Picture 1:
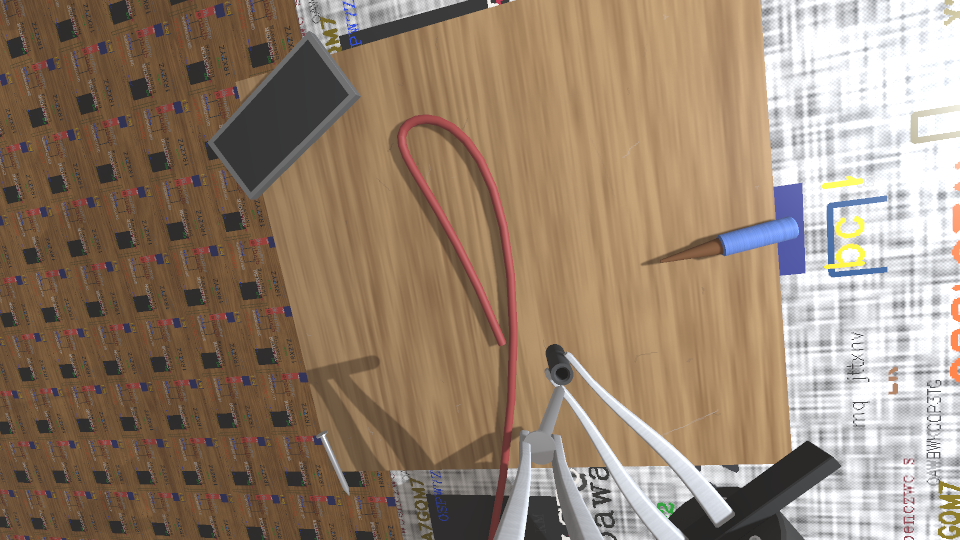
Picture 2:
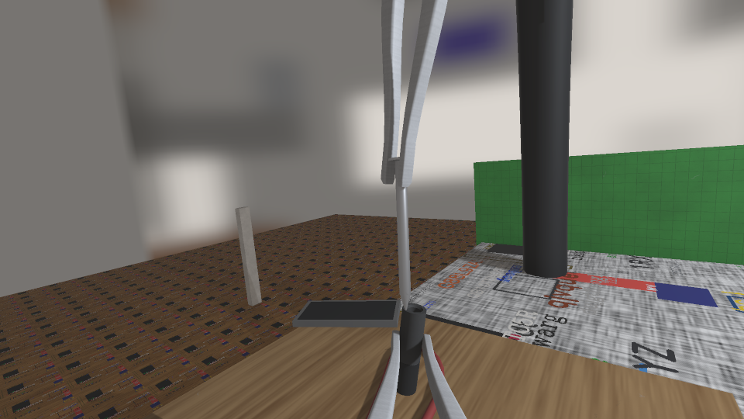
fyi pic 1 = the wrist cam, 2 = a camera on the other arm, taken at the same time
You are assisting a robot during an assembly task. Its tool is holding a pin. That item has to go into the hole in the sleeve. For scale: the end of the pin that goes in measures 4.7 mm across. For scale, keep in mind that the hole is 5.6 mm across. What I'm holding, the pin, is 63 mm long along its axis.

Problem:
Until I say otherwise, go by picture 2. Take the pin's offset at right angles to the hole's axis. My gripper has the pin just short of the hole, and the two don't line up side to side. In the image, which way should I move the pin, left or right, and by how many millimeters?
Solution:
Right, 3.5 mm
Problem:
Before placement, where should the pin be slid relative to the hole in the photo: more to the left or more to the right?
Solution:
It should be slid more to the right.
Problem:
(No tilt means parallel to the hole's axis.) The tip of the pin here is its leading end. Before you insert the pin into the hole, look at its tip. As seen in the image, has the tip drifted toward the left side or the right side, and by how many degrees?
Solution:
The right side, 9 degrees
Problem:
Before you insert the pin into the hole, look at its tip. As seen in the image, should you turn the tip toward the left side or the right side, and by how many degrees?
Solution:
The left side, 9 degrees
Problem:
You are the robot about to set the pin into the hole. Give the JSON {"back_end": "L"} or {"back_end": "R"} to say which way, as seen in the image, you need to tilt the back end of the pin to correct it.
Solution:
{"back_end": "R"}
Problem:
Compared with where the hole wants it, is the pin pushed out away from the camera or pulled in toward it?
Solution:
Pulled in
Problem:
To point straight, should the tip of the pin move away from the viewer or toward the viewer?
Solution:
away
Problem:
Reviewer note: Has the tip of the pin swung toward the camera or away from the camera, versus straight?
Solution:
The tip has swung 8° toward the camera.
